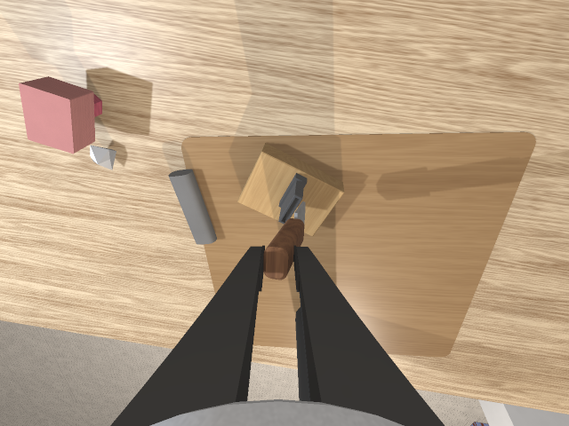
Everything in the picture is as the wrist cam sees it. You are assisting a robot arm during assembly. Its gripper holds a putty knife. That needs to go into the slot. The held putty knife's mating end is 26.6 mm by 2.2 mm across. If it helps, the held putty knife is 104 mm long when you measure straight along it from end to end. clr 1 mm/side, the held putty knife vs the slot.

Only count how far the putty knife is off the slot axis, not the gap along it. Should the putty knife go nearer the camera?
No
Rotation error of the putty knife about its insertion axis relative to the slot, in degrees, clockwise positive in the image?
-27
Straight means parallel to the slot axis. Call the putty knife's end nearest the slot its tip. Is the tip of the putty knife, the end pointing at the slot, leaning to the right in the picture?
Yes
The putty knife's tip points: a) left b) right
b
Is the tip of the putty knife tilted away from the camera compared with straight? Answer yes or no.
yes
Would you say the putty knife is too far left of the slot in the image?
No
